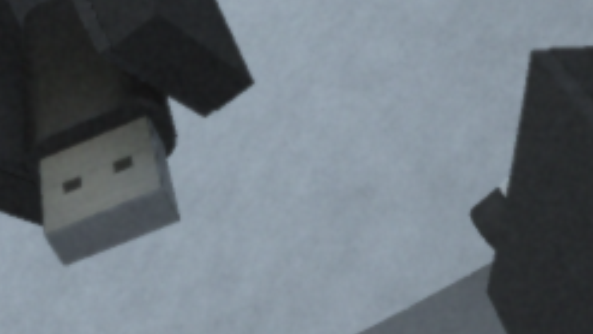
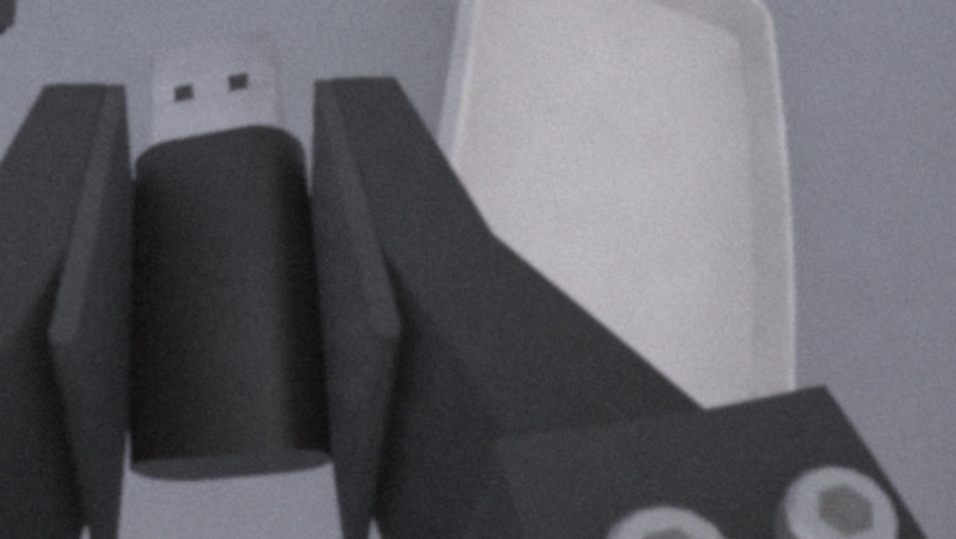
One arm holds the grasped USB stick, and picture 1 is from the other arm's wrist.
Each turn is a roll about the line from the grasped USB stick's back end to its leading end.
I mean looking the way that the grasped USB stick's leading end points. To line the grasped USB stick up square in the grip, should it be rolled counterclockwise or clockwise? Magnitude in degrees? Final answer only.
16° clockwise
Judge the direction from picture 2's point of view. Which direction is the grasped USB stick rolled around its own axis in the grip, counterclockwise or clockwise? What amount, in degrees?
16° counterclockwise
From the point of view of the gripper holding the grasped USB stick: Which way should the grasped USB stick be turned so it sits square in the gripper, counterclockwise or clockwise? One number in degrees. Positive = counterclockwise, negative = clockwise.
-16
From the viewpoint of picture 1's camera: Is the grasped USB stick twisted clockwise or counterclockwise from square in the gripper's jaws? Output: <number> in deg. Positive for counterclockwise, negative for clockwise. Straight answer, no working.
-16
